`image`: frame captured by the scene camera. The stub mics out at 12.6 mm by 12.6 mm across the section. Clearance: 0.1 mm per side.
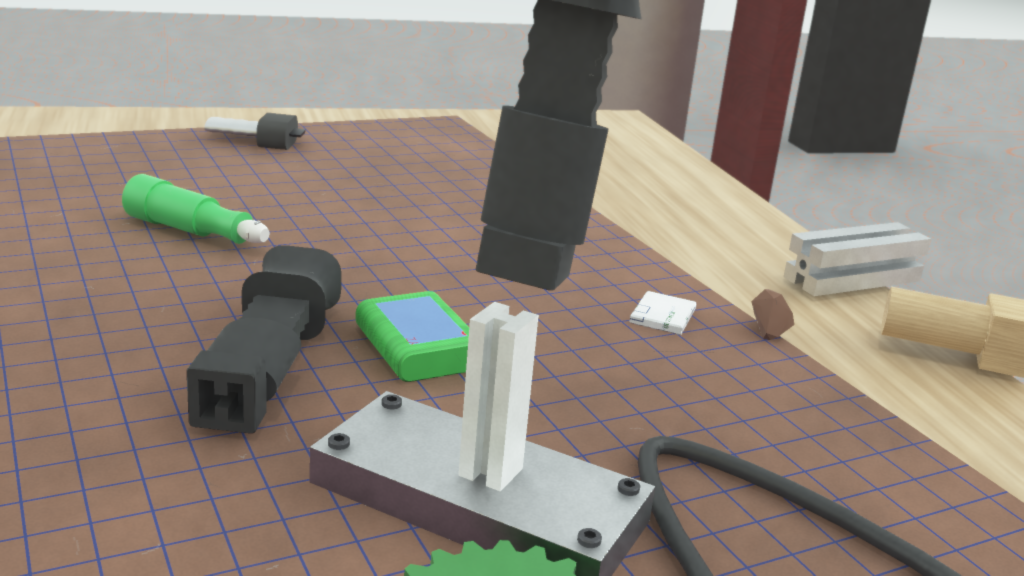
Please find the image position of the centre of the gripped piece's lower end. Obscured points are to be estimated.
(523, 273)
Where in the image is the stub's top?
(504, 317)
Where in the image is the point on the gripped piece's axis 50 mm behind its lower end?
(565, 67)
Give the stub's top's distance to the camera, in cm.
26.4 cm
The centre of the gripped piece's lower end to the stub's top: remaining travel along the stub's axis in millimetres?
13 mm
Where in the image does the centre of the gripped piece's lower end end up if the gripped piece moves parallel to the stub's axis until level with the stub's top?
(518, 320)
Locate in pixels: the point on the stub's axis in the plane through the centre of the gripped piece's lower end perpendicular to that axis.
(508, 270)
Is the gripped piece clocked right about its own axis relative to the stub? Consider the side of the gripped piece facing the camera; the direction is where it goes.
Yes
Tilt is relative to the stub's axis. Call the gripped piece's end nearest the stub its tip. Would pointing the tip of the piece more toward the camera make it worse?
Yes
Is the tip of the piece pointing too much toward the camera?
Yes
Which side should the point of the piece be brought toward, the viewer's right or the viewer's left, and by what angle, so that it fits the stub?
The viewer's right, 6.1°
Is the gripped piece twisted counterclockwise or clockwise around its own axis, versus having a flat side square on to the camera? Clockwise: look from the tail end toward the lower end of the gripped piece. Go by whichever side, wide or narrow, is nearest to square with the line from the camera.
Clockwise
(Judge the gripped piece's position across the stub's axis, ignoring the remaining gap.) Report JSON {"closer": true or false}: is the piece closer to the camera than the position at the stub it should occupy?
{"closer": true}
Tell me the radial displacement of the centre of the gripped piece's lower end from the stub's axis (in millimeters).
4 mm
